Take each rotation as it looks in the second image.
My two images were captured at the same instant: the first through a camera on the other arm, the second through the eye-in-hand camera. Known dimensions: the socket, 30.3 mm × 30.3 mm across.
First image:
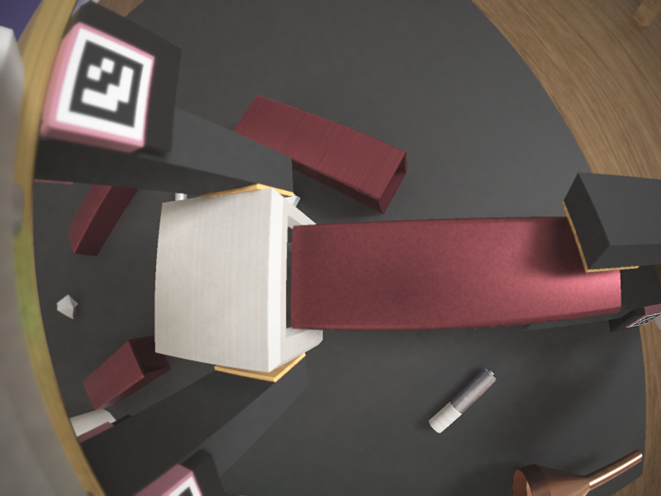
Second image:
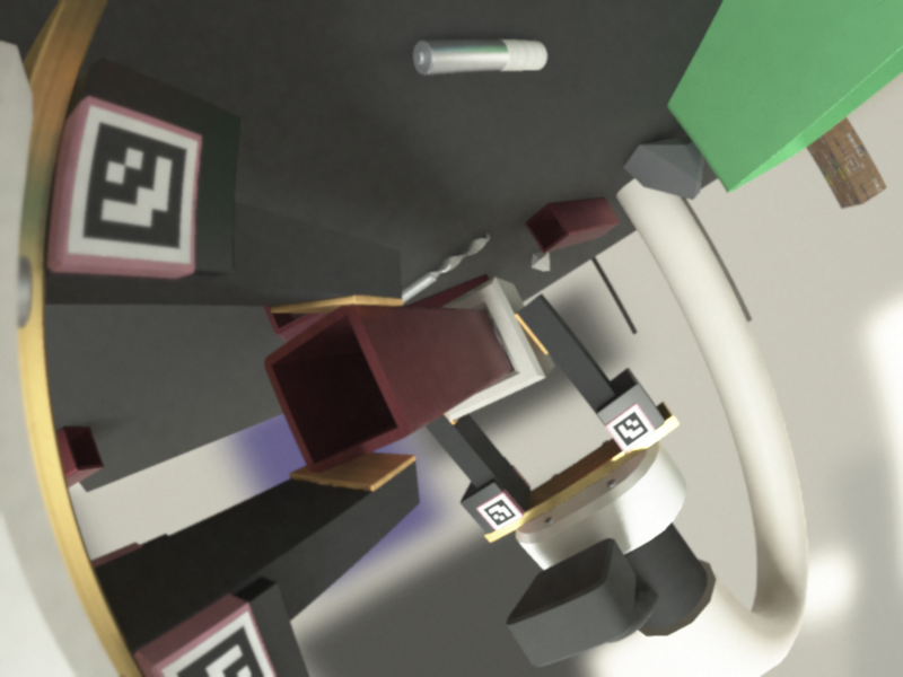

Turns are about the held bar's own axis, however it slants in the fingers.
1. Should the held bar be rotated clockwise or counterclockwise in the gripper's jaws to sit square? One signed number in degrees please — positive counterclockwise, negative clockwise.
-23

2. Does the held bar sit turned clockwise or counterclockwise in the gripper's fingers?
Counterclockwise
